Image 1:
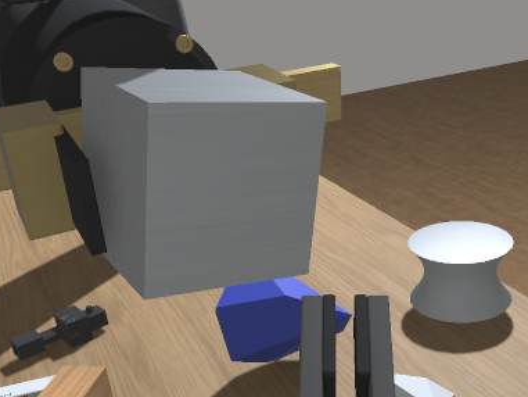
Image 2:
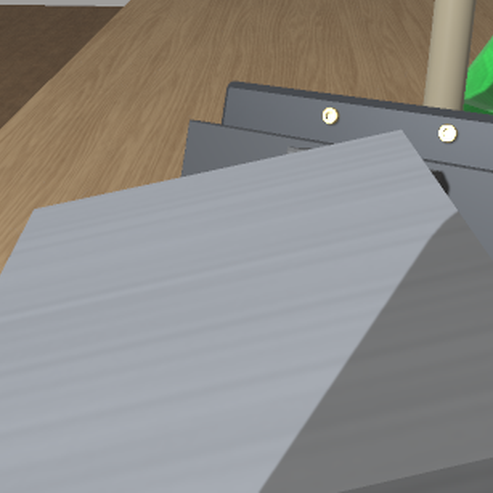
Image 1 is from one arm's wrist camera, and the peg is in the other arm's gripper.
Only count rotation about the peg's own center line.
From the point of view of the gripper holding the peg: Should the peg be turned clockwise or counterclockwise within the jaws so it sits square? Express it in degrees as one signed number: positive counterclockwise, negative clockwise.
-11
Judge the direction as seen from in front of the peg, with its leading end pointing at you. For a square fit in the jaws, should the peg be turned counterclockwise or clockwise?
counterclockwise
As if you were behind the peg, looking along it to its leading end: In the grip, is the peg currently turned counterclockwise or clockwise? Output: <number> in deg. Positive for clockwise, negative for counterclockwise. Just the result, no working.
-11
